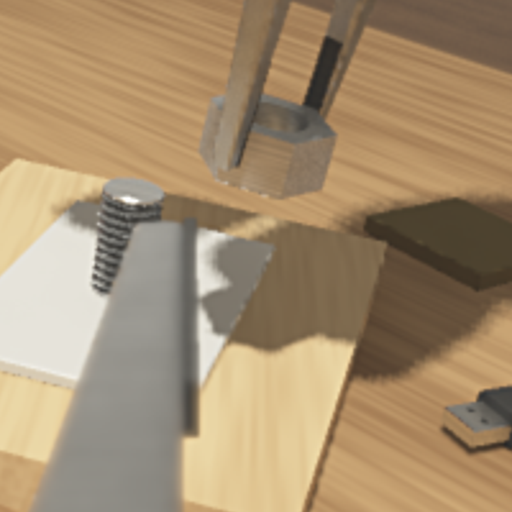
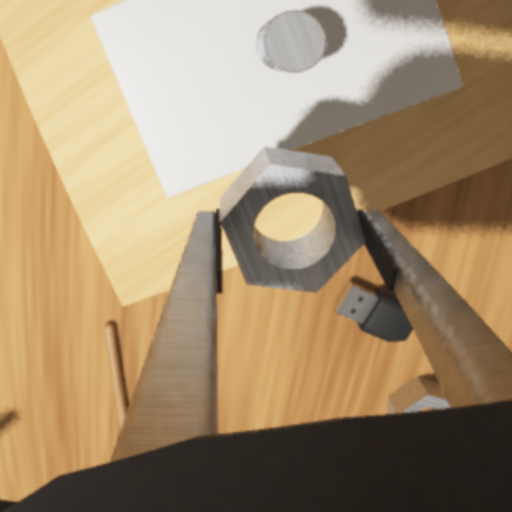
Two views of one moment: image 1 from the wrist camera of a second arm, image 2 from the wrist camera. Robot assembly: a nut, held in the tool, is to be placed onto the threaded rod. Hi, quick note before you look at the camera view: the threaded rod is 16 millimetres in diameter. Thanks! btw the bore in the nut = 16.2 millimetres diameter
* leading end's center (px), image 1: (259, 171)
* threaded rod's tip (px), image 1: (133, 188)
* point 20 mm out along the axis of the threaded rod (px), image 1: (144, 112)
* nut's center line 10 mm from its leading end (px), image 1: (269, 131)
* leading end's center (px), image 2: (286, 207)
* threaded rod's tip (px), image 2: (295, 41)
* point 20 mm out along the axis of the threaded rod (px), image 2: (310, 37)
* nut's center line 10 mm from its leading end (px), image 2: (292, 225)
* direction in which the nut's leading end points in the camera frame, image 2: [0.00, -0.38, 0.93]
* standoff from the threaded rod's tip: 17.6 mm
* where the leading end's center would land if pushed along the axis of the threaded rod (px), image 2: (277, 188)
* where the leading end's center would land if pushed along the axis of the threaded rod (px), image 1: (247, 242)

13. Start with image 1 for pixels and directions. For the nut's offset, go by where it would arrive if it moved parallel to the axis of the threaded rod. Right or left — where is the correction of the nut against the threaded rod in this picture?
Left

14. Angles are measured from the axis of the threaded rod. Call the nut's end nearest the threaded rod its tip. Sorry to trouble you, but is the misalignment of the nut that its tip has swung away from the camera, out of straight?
Yes

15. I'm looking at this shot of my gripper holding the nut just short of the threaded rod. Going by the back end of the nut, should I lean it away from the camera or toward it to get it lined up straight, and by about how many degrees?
Away from the camera, 3°

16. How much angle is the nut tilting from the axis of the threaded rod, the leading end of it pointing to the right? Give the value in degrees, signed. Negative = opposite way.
-4

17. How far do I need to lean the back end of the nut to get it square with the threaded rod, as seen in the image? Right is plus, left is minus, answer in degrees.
-4°

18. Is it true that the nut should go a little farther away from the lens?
Yes

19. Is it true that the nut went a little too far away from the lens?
No
